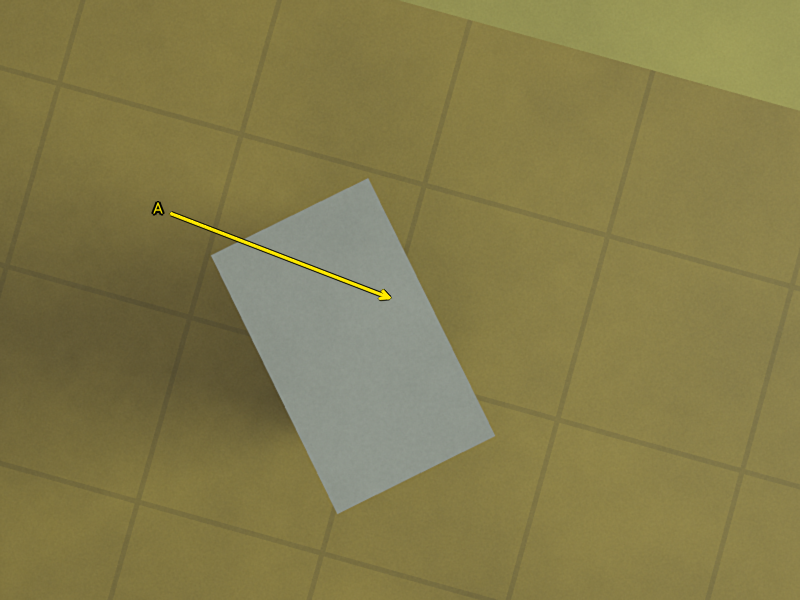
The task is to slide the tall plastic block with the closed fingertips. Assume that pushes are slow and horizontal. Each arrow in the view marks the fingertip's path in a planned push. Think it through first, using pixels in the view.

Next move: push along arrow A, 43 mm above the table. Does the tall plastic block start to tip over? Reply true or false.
Center of mass: [365, 336]
Path: [171, 213] to [388, 297]
The push is 43 mm up, and the edge of the base is 29 mm past the center of mass.
Tipping takes table friction over about 0.7, and most tables have less.
Answer: false
